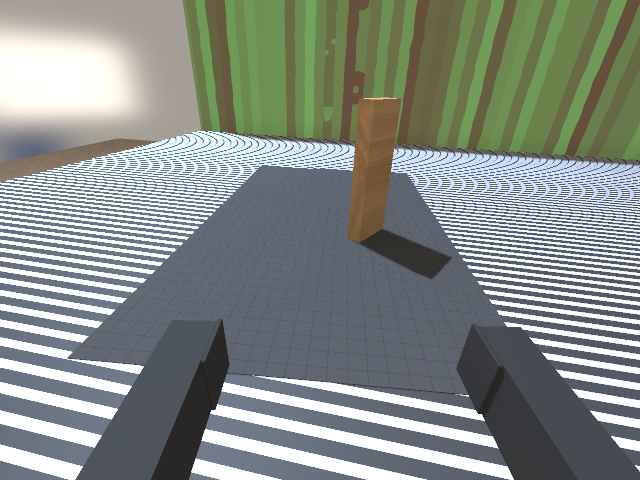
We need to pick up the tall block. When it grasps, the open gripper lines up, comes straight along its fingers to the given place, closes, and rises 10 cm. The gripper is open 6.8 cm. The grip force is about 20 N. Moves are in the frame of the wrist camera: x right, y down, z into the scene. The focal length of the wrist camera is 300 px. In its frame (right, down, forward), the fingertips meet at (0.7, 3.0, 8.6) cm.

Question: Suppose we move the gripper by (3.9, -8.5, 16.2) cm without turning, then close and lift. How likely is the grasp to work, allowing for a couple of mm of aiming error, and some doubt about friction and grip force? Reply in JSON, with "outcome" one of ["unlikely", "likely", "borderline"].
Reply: {"outcome": "likely"}
